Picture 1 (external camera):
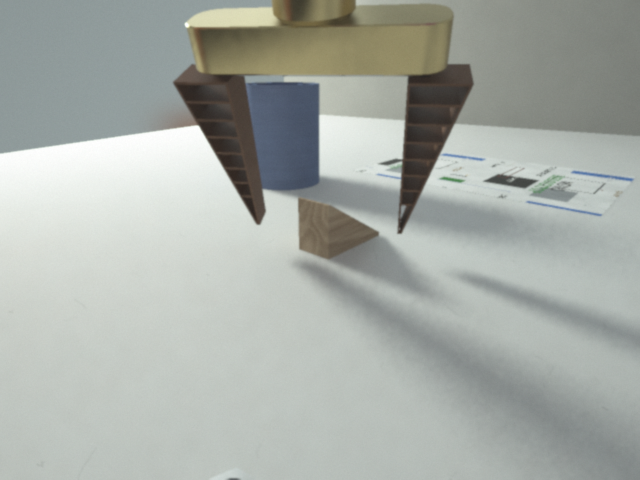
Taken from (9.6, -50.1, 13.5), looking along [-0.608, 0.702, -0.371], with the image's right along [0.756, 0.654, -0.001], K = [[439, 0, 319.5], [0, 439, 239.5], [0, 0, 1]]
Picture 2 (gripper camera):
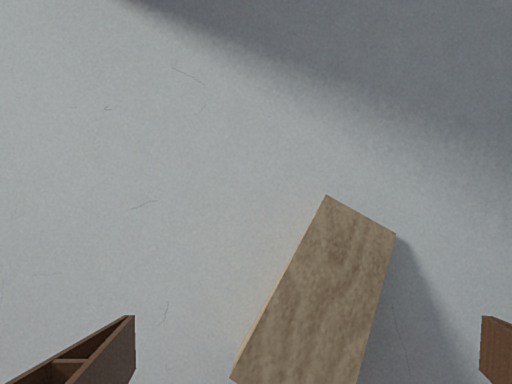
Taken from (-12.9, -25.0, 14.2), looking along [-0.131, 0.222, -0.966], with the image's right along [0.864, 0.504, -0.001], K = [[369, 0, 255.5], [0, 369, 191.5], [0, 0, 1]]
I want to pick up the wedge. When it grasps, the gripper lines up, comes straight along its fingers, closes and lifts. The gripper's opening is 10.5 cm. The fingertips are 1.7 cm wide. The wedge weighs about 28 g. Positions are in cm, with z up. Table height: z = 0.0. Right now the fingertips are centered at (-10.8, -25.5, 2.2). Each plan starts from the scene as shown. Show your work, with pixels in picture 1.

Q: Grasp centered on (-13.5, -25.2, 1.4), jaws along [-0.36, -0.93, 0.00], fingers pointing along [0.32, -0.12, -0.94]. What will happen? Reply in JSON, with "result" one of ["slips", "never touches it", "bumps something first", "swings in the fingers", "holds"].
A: Open fingertips: (244, 233) and (359, 213)
Their height above the table: 1.4 cm
Way in: clear.
The fingers overlap it by 0.6 cm from their tips.
They meet a corner or a slope.
That's too steep for friction to hold.
Answer: {"result": "slips"}

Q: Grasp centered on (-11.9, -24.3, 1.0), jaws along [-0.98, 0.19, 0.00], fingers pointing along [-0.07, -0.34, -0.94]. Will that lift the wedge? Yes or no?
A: Open fingertips: (291, 213) and (373, 249)
Their height above the table: 1.0 cm
Way in: clear.
The fingers overlap it by 1.8 cm from their tips.
Width at the pads: 3.2 cm
Once gripped, the pads press on it head-on.
Weight: about 28 g
Center of mass: (333, 228)
The pads can hold that.
Answer: Yes

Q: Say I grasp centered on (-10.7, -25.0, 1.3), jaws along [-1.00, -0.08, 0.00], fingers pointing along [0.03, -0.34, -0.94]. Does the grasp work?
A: Open fingertips: (282, 218) and (392, 246)
Their height above the table: 1.3 cm
Way in: clear.
The fingers overlap it by 1.7 cm from their tips.
Width at the pads: 3.1 cm
Once gripped, the pads press on it head-on.
Weight: about 28 g
Center of mass: (333, 228)
The pads can hold that.
Answer: Yes
